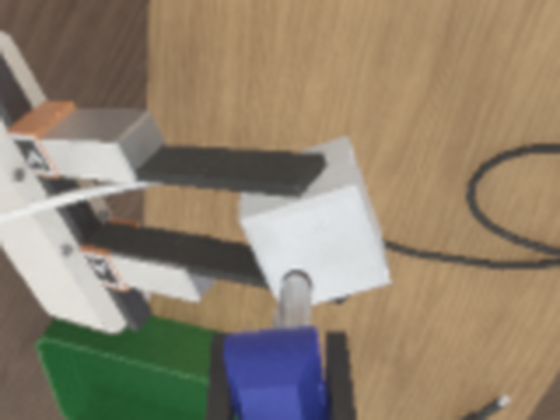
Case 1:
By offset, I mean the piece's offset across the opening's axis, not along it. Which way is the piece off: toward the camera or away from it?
Toward the camera, 8 mm.
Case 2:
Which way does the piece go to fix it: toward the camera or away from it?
Away from the camera, 8 mm.
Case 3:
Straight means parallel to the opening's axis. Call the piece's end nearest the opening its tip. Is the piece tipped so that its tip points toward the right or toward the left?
Its tip points toward the right.
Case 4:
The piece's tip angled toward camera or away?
away
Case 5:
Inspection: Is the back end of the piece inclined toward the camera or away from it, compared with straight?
The back end is inclined 16.1° toward the camera.
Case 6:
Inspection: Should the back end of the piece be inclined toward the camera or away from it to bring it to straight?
The back end should be inclined 16.1° away from the camera.
